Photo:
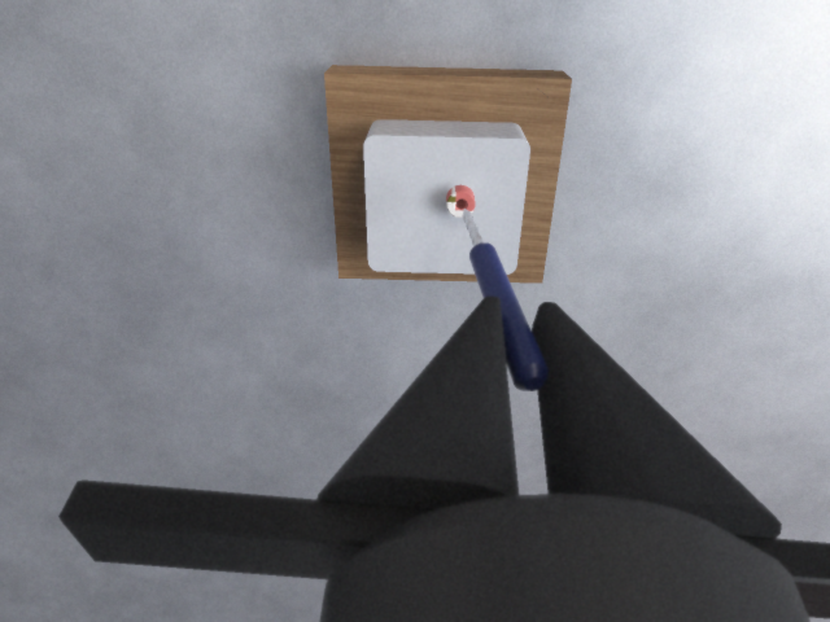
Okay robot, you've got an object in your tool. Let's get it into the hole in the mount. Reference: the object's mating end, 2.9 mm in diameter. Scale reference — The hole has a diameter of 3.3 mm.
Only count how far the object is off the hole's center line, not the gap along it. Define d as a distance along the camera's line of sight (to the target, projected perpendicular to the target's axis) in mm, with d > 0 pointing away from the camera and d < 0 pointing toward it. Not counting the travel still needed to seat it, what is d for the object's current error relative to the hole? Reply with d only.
-3.1
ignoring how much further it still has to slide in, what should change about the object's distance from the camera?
make it farther
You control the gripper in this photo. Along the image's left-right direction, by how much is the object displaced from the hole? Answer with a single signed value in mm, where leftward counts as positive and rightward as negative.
-1.0 mm
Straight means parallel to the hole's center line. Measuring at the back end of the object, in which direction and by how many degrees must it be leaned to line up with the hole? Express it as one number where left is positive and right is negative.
+7°
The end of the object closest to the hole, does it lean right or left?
It leans left.
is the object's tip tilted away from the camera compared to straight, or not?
no
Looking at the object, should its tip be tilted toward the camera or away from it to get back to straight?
away
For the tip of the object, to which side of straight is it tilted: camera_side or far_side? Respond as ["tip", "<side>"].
["tip", "camera_side"]
